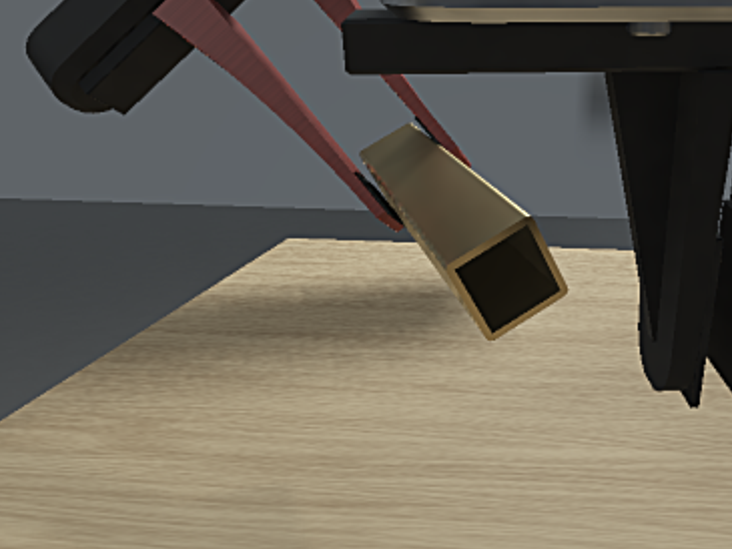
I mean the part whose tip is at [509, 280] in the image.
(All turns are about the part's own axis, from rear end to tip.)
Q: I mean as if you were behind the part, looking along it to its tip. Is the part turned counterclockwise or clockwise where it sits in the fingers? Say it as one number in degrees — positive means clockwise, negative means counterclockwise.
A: -12
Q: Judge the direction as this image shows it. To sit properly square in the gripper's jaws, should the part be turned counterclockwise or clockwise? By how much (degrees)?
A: 12° counterclockwise
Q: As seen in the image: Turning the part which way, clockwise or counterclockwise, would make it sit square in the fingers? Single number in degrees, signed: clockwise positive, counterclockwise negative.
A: -12
